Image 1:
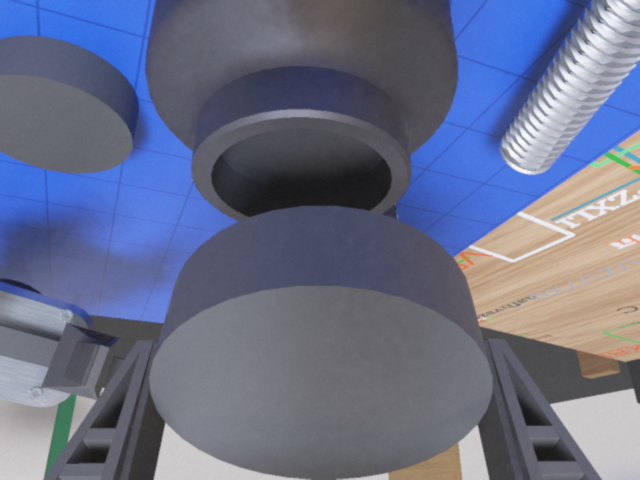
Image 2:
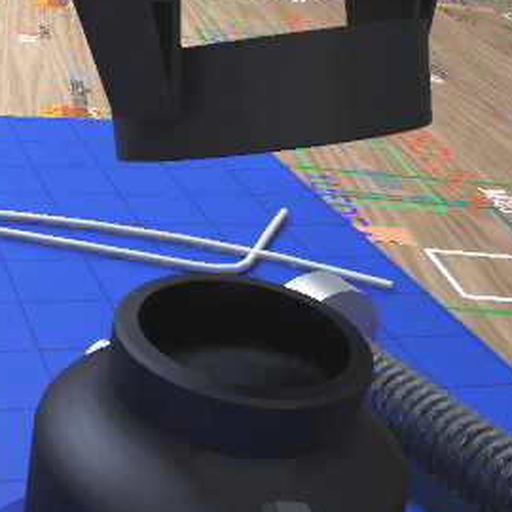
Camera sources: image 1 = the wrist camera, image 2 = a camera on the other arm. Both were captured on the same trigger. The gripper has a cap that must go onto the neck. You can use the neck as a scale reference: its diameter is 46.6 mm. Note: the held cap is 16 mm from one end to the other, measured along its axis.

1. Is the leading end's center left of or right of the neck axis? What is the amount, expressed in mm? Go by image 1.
3.9 mm right

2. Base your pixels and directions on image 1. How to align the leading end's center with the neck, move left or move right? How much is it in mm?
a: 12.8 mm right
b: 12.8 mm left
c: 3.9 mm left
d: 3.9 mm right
c

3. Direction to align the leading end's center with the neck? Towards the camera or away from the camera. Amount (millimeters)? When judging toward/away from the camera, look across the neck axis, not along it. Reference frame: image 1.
6.6 mm away

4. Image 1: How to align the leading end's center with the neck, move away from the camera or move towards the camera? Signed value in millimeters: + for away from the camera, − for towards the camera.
6.6

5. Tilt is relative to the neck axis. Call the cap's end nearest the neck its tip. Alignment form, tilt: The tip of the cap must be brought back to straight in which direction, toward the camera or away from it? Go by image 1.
The tip must be brought back 21° toward the camera.

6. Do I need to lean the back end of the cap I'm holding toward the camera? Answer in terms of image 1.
No.

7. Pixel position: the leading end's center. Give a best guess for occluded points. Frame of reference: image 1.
[321, 320]

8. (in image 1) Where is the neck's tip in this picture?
[301, 184]

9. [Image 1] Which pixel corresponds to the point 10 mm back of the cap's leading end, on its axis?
[320, 368]

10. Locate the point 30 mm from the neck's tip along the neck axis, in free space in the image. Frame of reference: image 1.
[300, 319]

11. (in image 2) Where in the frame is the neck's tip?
[243, 329]

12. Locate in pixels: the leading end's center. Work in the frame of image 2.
[269, 140]

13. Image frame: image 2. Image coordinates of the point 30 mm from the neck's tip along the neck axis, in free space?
[278, 171]

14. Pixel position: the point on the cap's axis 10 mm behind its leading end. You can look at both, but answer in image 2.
[264, 80]

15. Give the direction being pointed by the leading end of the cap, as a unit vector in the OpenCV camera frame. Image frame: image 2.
[0.13, 0.97, 0.22]

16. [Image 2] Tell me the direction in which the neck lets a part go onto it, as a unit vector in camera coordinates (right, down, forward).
[-0.11, 0.87, 0.49]

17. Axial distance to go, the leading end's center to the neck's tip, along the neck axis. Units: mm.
32.5 mm

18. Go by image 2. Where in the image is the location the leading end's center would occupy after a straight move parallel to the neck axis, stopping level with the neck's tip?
[234, 308]

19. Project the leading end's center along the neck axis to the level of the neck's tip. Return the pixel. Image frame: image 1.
[320, 167]

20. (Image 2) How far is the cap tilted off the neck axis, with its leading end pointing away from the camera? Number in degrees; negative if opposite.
-13
